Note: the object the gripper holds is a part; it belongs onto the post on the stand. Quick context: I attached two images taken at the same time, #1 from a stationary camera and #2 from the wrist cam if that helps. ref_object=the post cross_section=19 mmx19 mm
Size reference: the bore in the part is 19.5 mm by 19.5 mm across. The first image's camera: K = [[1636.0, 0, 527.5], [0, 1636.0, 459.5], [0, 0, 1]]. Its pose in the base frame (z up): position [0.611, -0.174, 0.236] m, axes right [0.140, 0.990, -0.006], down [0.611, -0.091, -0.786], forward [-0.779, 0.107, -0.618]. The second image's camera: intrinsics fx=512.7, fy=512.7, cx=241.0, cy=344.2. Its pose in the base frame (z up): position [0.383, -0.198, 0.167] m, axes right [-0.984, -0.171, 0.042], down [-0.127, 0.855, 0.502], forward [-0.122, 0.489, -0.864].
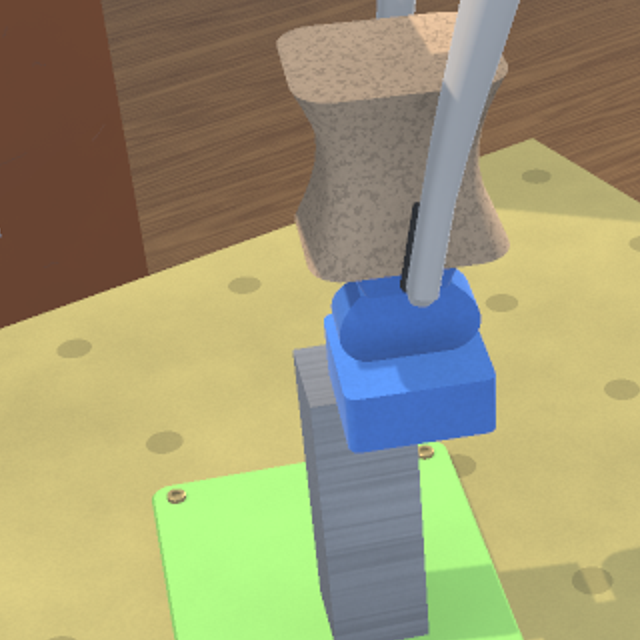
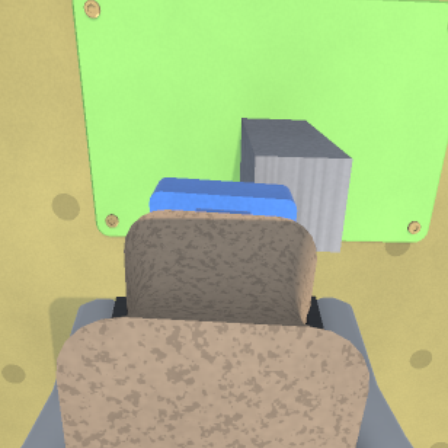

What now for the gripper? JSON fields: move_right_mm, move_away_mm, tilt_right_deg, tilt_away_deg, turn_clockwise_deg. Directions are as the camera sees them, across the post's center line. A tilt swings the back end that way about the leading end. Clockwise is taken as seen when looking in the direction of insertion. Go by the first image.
{"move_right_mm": -10.0, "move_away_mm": 14.3, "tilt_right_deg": 0, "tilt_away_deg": 2, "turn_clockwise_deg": -2}
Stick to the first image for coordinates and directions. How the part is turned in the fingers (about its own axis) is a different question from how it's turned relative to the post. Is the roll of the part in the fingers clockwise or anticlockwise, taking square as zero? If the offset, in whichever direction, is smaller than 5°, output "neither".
neither
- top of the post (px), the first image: [352, 369]
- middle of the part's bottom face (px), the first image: [410, 399]
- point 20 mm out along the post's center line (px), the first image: [344, 276]
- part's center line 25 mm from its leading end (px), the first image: [404, 280]
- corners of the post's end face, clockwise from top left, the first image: [292, 349], [392, 333], [414, 390], [310, 407]
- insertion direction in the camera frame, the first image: [0.01, 0.79, 0.62]
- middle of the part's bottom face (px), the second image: [221, 245]
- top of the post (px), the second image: [299, 206]
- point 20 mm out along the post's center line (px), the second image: [316, 238]
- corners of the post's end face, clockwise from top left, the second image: [255, 156], [352, 158], [340, 252], [251, 250]
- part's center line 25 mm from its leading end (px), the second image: [219, 296]
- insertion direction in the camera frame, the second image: [-0.04, -0.50, 0.86]
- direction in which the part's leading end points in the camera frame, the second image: [-0.02, -0.50, 0.87]
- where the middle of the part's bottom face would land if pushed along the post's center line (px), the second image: [221, 240]
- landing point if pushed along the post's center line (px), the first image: [411, 411]
